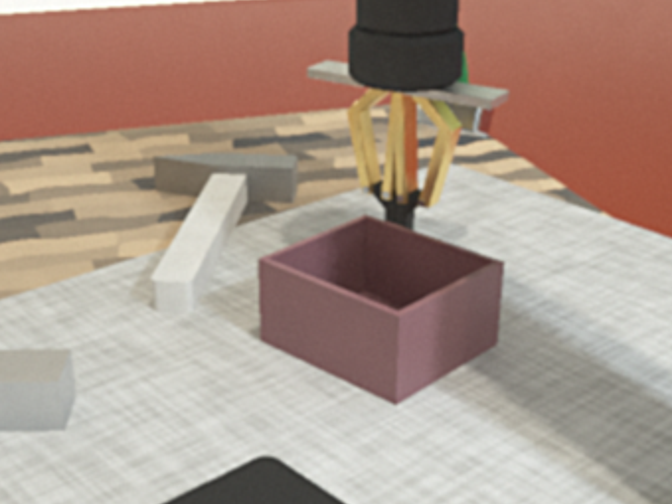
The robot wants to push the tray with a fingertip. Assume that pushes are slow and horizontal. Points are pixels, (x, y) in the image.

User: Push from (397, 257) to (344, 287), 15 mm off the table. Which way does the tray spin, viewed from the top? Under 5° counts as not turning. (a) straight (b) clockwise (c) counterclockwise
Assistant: c
